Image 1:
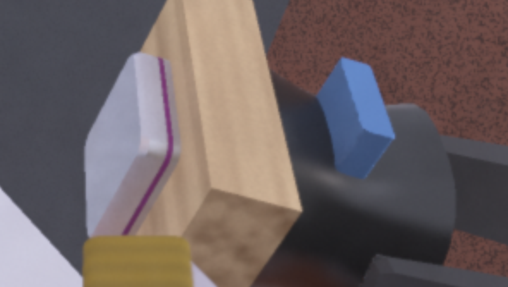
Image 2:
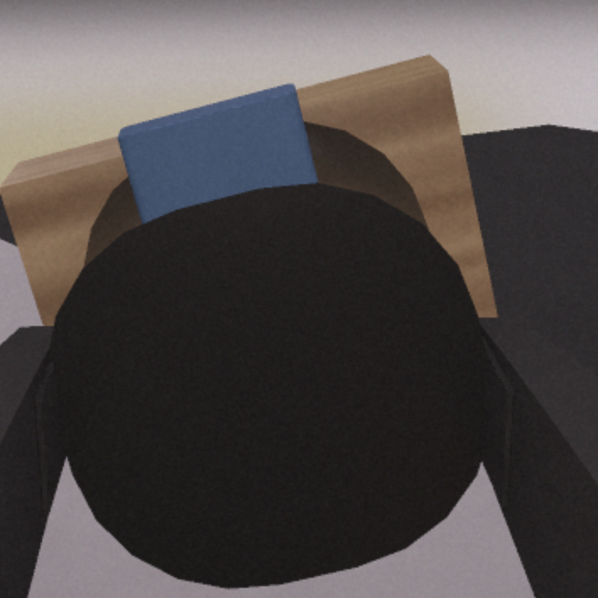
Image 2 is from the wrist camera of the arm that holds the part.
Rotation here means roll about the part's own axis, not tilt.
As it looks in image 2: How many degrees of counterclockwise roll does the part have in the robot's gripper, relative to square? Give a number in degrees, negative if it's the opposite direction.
13.4
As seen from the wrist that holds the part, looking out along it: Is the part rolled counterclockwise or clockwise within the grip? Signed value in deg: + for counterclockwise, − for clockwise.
13.4
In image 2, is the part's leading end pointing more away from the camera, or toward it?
away
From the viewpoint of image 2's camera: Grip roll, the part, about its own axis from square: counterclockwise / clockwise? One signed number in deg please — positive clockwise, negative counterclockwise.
-13.4
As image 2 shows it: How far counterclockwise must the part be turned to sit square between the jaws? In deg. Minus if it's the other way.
-13.4
